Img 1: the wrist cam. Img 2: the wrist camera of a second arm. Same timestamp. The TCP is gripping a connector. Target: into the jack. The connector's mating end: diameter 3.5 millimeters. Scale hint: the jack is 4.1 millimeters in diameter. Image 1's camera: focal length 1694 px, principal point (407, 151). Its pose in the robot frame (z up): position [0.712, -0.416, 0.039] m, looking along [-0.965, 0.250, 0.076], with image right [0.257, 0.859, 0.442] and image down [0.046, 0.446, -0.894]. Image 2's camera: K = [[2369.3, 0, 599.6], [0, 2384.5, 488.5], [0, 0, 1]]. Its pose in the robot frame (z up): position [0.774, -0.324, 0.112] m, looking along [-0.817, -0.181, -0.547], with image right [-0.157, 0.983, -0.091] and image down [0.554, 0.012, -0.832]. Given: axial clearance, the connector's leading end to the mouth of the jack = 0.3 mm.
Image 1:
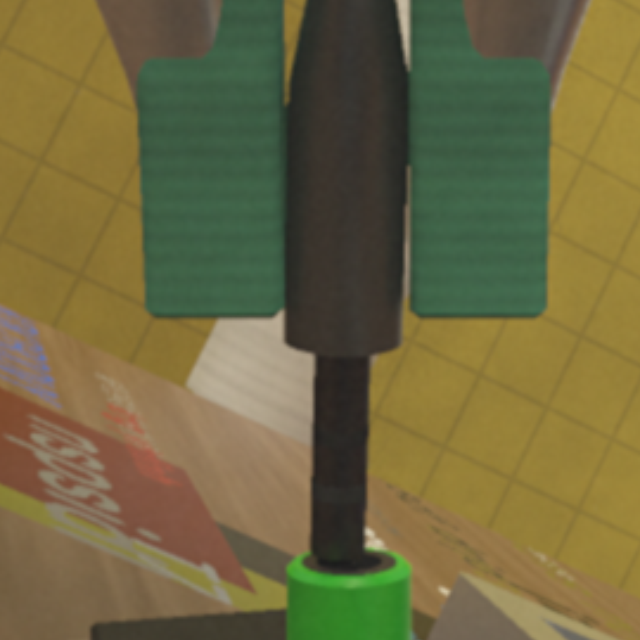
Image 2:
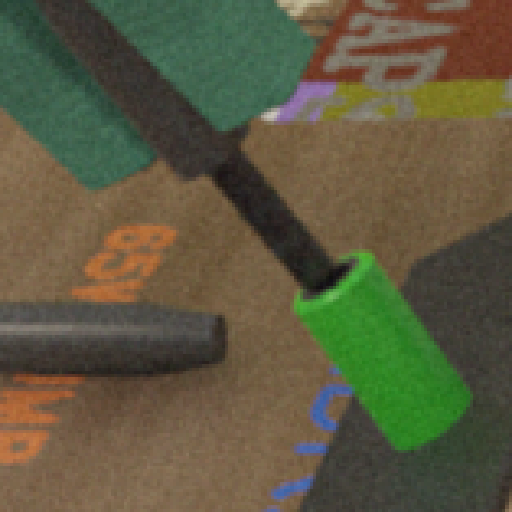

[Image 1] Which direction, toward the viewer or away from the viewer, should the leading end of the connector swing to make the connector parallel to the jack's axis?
Toward

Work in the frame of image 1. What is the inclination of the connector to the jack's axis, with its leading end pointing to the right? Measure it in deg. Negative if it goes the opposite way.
-1.2
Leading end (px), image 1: (337, 557)
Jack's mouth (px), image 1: (349, 562)
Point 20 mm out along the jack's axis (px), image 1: (350, 243)
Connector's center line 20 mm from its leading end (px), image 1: (345, 244)
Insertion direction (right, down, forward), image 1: [-0.01, 1.00, 0.05]
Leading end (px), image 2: (321, 279)
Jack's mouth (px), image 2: (330, 279)
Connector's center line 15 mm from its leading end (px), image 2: (206, 140)
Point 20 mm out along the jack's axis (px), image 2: (184, 77)
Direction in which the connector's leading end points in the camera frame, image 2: [0.54, 0.68, 0.49]
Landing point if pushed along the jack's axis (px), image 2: (323, 282)
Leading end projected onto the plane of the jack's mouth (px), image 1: (337, 562)

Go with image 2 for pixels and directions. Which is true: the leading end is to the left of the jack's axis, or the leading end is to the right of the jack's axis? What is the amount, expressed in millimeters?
0.6 mm left

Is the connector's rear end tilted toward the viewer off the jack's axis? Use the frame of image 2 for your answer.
Yes
